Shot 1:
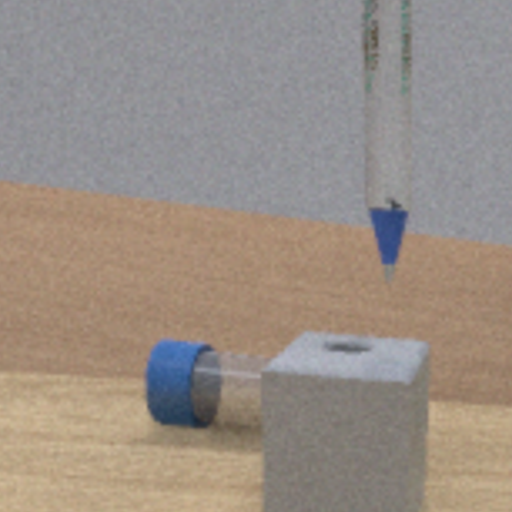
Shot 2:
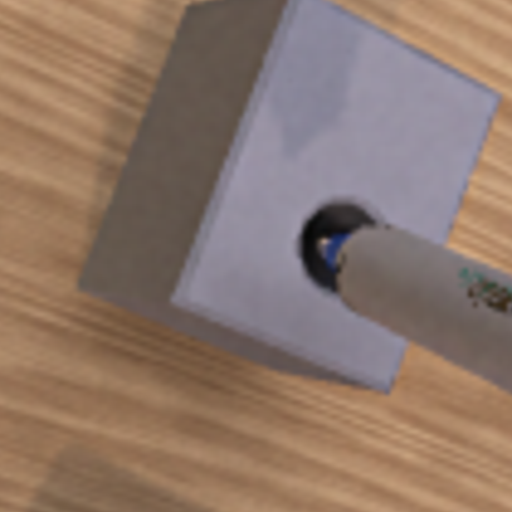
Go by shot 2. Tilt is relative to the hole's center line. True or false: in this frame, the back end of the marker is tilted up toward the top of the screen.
False
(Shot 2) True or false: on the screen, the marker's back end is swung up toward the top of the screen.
False
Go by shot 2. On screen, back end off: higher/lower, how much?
Lower, 9°
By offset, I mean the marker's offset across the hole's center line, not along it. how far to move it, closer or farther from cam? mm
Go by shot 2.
farther, 11 mm
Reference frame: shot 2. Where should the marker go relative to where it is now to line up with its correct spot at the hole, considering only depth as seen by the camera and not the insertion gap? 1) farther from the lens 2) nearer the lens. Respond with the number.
1
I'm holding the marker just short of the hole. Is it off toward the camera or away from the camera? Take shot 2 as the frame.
It's off toward the camera.
